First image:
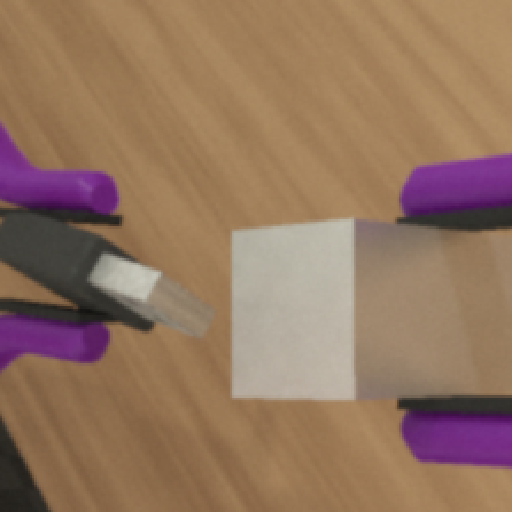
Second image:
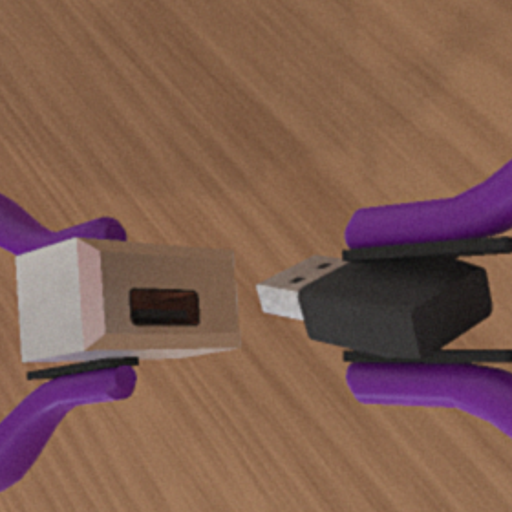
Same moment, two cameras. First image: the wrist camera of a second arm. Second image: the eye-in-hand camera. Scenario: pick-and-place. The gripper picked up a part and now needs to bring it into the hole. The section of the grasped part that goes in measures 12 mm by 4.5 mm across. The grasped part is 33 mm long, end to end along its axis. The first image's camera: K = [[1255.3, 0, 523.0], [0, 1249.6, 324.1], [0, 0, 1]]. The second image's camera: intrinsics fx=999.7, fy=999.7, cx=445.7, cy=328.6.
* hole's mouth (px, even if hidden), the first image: (313, 298)
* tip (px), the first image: (181, 306)
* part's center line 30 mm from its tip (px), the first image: (47, 258)
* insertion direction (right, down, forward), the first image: [0.79, -0.02, -0.61]
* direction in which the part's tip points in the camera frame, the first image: [0.80, 0.24, -0.55]
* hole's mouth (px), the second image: (165, 307)
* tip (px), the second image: (289, 282)
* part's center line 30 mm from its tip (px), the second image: (436, 308)
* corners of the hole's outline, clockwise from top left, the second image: (130, 290), (195, 292), (198, 323), (133, 323)
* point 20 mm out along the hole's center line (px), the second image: (245, 290)
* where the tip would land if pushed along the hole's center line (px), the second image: (176, 307)
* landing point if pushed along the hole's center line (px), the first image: (327, 299)
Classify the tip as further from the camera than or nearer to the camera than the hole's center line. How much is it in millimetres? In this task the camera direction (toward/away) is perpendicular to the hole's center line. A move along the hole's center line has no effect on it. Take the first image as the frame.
further, 2 mm
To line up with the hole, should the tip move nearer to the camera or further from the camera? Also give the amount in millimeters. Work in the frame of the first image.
nearer, 2 mm
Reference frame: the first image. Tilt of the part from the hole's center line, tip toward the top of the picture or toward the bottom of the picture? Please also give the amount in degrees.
down, 15 degrees
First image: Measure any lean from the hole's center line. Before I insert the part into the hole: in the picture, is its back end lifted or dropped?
Lifted
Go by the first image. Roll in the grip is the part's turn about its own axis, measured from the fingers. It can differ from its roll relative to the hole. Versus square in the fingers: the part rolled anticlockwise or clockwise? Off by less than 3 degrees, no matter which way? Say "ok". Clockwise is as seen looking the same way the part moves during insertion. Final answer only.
anticlockwise
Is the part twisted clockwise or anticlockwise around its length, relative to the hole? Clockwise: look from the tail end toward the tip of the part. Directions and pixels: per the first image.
anticlockwise
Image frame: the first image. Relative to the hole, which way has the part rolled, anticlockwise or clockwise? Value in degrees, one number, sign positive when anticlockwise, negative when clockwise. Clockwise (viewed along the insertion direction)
+25
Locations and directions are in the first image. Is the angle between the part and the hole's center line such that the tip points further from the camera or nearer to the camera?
further
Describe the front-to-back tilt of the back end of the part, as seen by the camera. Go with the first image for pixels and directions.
Leaning toward the camera
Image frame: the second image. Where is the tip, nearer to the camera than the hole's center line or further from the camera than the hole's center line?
further
